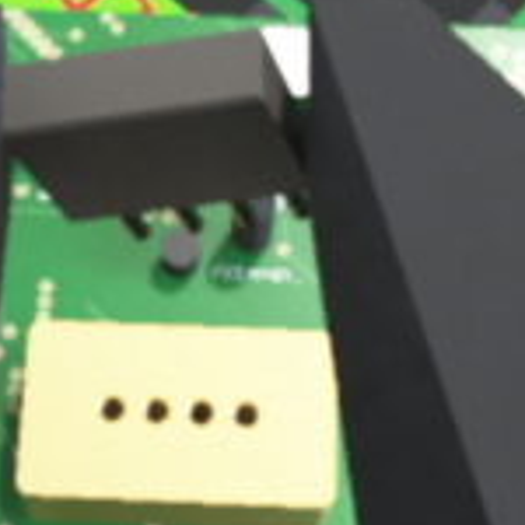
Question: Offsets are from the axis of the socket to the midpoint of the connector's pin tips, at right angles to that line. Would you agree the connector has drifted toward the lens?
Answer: No
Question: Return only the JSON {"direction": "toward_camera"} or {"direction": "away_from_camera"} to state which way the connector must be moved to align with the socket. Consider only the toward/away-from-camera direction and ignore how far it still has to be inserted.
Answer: {"direction": "toward_camera"}
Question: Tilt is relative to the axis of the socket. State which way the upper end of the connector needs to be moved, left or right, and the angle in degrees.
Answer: Right, 16 degrees
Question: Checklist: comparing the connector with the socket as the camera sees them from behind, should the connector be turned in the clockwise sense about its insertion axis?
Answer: Yes
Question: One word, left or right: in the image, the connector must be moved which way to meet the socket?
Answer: left
